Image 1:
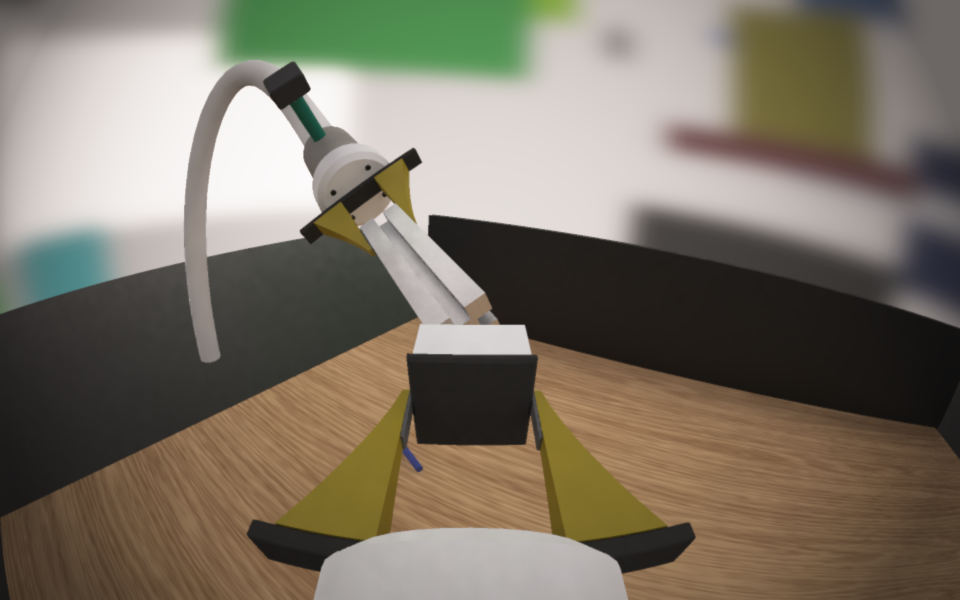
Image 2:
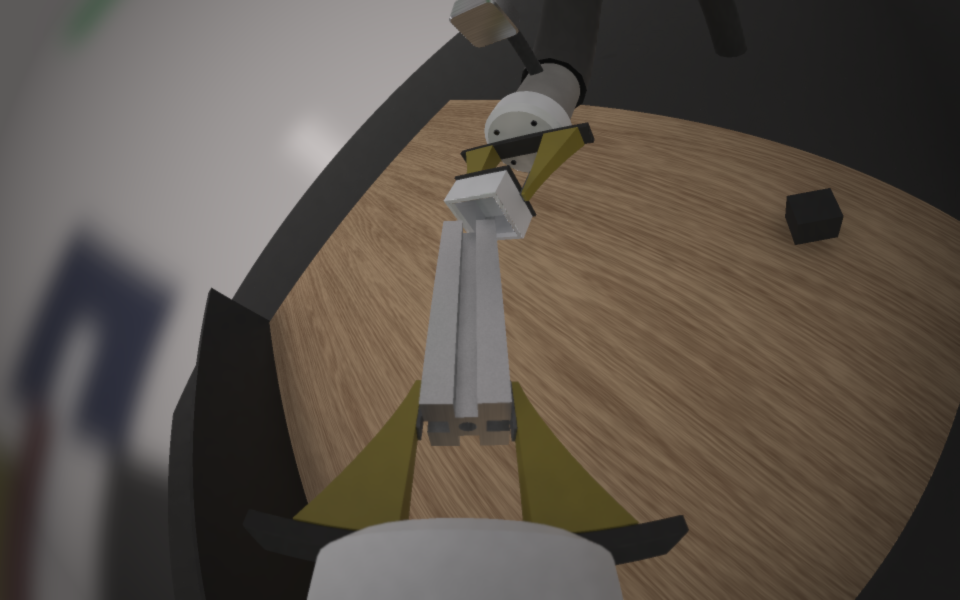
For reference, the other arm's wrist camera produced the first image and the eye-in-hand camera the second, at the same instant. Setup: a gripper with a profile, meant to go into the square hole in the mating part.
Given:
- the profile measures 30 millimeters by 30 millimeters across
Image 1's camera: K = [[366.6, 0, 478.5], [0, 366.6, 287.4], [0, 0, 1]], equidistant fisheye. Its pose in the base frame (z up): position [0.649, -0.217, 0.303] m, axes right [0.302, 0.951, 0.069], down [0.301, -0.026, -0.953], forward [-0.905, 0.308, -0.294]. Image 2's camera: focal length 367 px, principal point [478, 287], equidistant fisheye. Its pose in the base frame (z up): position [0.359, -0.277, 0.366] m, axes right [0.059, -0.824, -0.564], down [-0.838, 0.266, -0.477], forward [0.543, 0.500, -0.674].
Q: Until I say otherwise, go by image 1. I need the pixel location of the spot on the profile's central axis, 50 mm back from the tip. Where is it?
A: [426, 280]
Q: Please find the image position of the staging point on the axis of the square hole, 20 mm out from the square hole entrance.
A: [472, 340]
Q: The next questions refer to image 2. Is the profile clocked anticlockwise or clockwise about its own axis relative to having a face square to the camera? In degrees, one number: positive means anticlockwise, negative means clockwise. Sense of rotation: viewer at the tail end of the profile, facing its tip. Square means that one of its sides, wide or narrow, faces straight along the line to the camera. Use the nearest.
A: +3
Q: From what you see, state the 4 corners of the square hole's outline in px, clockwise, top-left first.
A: [452, 205], [492, 199], [513, 234], [475, 237]
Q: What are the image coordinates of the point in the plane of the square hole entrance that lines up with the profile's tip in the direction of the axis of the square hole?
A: [483, 216]
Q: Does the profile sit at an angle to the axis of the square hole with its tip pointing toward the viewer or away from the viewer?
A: away
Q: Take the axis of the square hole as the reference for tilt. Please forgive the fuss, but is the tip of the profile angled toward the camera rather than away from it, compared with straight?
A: No
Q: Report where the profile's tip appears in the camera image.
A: [470, 242]
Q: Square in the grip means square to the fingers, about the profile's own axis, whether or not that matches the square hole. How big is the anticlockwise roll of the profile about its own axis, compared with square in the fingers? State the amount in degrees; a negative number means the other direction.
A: +4
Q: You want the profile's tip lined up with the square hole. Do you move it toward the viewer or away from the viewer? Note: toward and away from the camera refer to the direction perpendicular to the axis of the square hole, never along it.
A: away
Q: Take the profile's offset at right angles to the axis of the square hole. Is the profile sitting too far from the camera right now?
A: No
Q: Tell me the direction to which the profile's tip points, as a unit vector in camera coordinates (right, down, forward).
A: [-0.01, -0.62, 0.79]
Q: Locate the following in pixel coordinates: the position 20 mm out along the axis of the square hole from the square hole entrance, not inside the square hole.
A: [471, 242]
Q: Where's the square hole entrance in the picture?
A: [483, 219]
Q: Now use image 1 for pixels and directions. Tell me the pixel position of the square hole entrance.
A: [472, 366]
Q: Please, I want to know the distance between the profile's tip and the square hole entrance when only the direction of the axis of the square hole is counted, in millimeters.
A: 22.3 mm
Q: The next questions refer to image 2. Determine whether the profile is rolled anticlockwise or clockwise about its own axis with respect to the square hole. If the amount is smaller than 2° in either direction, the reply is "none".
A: clockwise
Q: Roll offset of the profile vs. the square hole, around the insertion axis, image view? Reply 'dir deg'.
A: cw 25
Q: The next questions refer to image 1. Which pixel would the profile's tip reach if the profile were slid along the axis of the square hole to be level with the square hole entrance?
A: [467, 360]
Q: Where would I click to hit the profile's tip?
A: [468, 332]
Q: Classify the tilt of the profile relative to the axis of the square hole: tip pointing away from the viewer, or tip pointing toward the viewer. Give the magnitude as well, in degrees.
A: away, 9°
